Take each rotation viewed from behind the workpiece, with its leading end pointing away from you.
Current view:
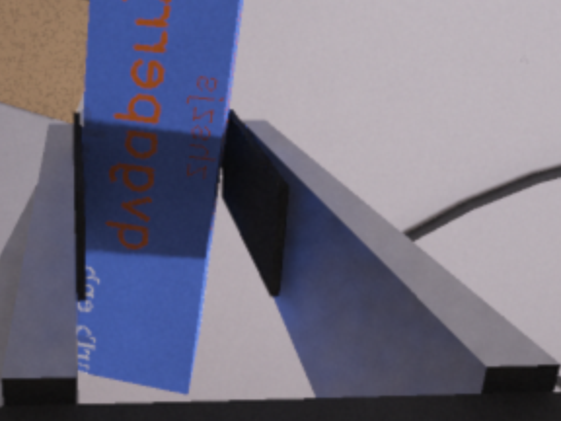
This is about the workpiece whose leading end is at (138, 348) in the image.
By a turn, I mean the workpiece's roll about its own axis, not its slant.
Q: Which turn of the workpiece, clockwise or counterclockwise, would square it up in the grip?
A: Counterclockwise
